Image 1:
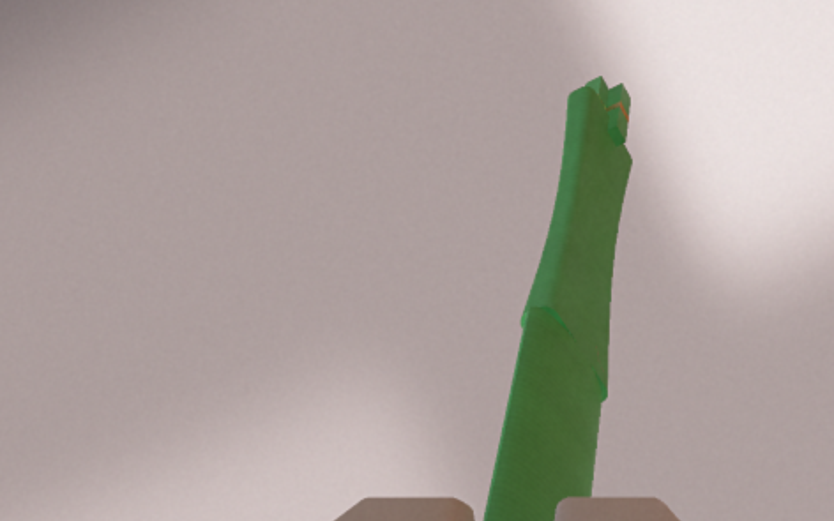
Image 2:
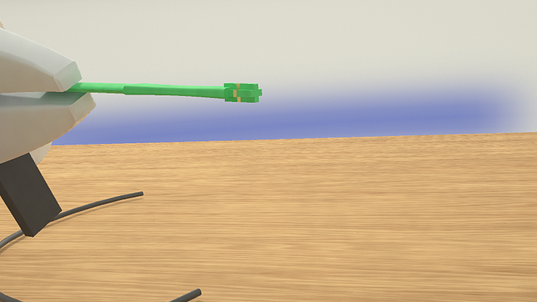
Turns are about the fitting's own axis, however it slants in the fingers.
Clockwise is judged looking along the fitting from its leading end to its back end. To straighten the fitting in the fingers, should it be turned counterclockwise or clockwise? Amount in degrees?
25° counterclockwise
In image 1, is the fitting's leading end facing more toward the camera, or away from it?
away
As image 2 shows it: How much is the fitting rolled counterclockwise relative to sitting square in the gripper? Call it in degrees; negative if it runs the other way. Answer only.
-25
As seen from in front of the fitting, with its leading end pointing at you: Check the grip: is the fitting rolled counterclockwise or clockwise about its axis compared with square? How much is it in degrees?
25° clockwise
